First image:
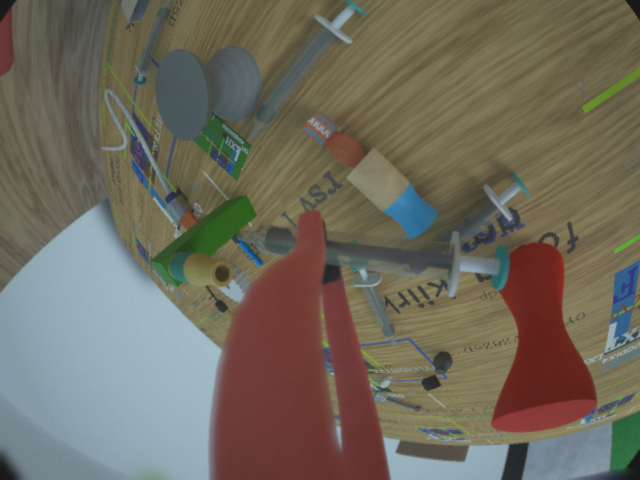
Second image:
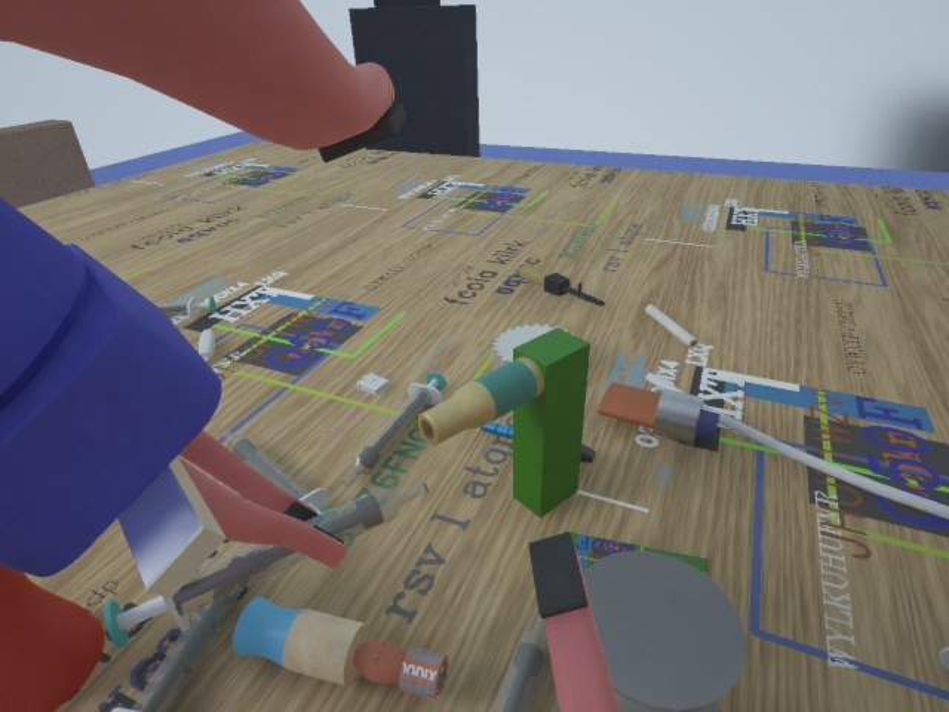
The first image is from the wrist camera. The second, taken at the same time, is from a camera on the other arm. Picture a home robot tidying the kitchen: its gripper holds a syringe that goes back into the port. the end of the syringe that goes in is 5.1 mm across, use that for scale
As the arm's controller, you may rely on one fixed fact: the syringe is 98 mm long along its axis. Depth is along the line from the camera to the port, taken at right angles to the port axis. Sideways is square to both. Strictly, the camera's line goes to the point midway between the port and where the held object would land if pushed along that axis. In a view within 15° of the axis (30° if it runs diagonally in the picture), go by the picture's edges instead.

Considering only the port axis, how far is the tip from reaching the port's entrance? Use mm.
11 mm

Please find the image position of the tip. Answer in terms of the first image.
[239, 235]

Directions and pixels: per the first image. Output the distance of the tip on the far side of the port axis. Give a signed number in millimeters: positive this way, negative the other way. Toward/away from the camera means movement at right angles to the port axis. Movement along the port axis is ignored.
1

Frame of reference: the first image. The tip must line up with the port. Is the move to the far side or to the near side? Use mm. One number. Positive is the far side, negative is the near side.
-1

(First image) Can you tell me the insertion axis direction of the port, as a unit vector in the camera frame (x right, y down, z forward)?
[-0.83, 0.04, 0.55]

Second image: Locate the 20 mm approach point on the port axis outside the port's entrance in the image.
[380, 454]

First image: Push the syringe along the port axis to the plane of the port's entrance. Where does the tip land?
[226, 236]

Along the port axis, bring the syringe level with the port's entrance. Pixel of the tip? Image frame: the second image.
[450, 472]

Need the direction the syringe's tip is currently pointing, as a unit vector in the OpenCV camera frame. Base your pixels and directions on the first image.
[-0.90, -0.10, 0.43]

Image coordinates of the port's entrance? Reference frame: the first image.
[222, 273]

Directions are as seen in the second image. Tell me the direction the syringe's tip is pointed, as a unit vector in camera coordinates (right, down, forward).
[0.87, -0.31, 0.39]

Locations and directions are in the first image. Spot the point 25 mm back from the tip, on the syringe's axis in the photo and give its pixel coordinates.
[287, 241]

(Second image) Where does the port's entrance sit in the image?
[427, 430]

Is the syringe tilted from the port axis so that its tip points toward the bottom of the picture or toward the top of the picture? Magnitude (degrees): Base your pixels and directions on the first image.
6.9° up

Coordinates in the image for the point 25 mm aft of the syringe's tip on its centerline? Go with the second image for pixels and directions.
[358, 516]

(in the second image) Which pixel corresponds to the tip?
[425, 486]

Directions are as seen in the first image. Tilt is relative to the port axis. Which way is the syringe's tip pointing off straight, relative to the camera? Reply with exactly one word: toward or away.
toward

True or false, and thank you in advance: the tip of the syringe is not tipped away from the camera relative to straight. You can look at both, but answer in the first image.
True

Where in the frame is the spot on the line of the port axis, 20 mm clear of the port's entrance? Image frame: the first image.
[249, 277]

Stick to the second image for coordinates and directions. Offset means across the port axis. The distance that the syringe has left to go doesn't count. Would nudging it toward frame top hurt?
No

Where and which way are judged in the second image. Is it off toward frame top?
No
